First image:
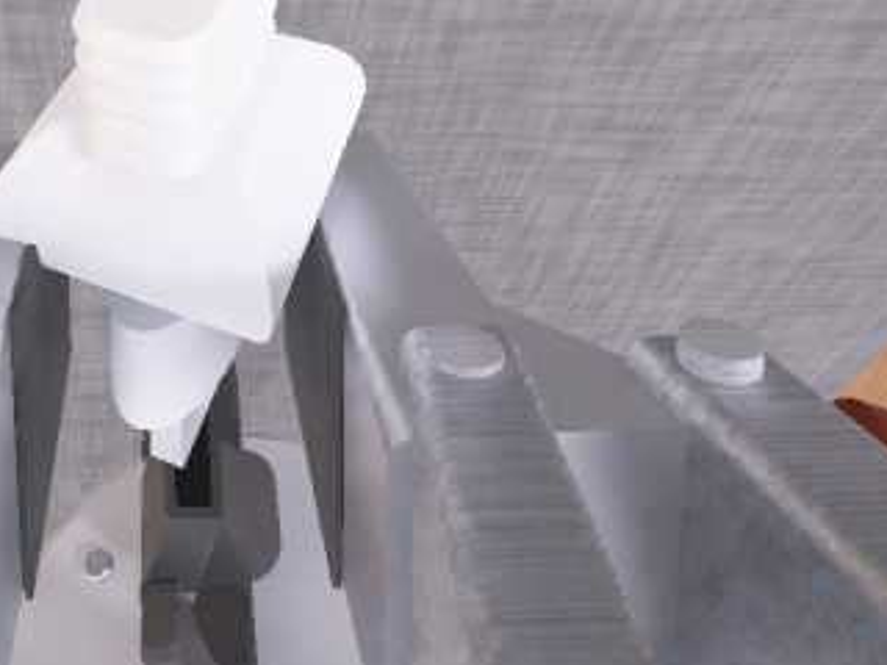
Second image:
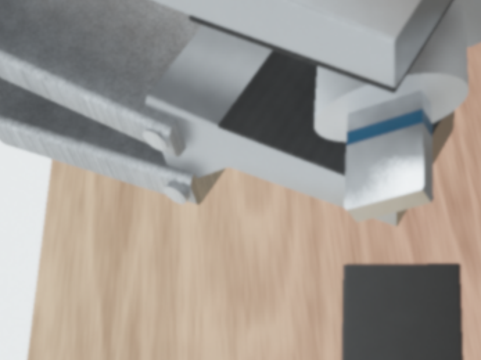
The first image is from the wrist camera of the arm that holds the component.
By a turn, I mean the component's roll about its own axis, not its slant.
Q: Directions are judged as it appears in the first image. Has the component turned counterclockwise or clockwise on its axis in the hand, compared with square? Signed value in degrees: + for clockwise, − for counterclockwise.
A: +24

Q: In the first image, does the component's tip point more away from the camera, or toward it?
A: away

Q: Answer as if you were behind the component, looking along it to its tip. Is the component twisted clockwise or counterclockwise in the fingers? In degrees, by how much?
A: clockwise, 24 degrees
